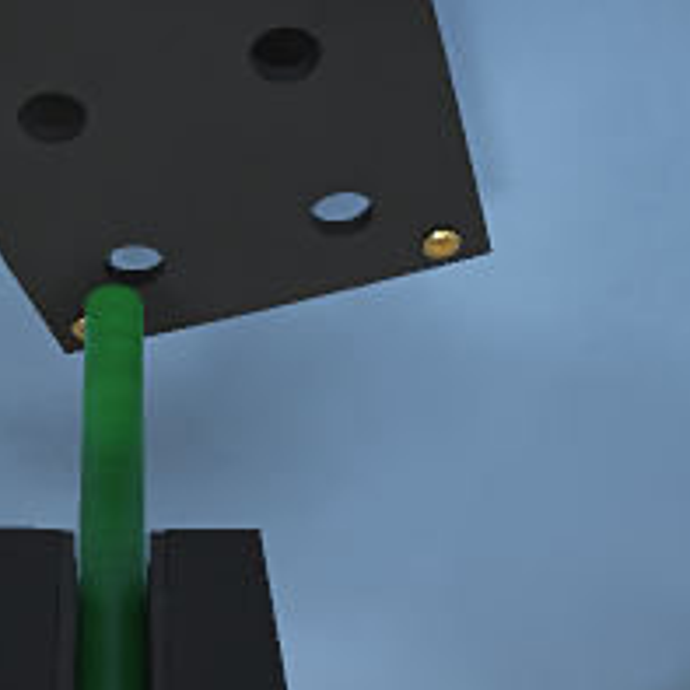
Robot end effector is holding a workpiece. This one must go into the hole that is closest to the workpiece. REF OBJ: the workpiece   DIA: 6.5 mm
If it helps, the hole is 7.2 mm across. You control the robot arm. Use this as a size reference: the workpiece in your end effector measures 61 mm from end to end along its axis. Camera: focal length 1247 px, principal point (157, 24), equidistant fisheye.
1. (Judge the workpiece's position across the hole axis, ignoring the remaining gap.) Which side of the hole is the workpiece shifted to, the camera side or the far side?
The far side, 1 mm.

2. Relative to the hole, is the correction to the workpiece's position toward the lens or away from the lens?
Toward the lens

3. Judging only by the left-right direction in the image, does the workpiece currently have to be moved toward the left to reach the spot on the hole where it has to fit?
No

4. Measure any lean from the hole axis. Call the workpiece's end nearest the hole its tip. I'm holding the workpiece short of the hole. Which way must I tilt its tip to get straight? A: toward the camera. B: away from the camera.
A

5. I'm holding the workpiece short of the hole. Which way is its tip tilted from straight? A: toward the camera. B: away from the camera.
B
